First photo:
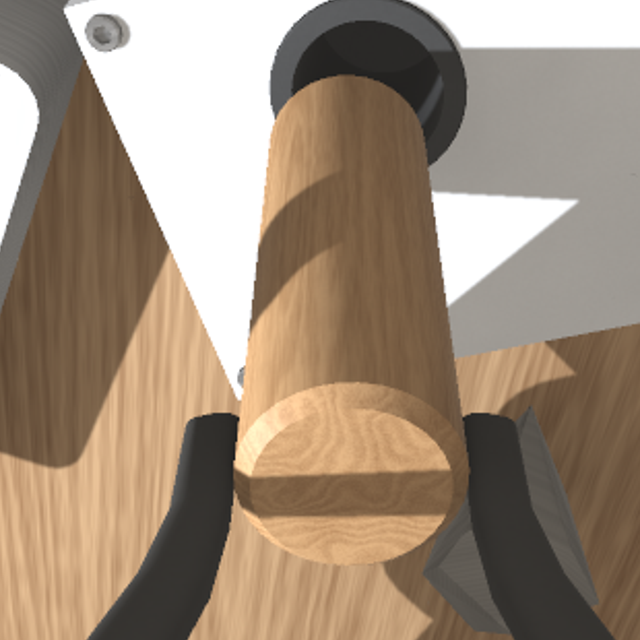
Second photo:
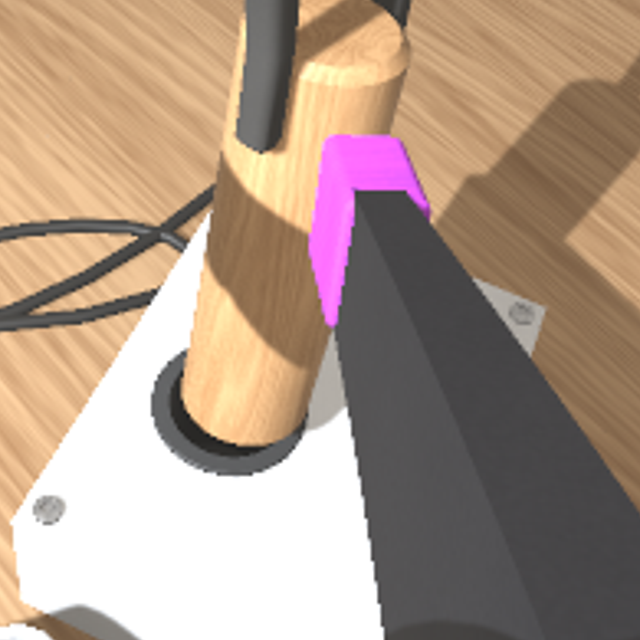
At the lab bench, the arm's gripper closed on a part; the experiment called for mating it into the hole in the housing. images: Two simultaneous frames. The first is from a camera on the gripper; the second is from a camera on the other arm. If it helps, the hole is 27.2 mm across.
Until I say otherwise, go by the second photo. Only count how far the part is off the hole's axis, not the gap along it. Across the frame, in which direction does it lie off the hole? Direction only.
right
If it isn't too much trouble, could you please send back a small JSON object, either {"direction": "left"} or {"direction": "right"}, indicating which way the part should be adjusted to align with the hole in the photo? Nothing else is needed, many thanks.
{"direction": "left"}
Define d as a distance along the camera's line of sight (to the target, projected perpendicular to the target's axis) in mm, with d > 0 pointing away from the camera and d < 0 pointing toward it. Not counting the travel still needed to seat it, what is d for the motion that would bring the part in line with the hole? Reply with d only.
5
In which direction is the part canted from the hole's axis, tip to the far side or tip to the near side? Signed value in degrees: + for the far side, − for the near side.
-6
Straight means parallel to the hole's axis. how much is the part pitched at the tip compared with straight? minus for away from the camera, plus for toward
+6°
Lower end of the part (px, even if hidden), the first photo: (347, 147)
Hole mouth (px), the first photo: (367, 96)
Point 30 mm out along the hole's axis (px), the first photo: (353, 176)
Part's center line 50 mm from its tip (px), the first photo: (349, 293)
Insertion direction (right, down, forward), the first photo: [0.08, -0.66, 0.75]
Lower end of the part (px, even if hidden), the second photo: (244, 398)
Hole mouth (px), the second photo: (230, 403)
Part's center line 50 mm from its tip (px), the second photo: (284, 228)
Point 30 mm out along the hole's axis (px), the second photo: (247, 325)
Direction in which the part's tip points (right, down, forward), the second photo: [-0.07, 0.72, 0.69]
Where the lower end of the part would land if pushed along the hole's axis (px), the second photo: (238, 424)
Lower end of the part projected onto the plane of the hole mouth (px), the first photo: (352, 120)
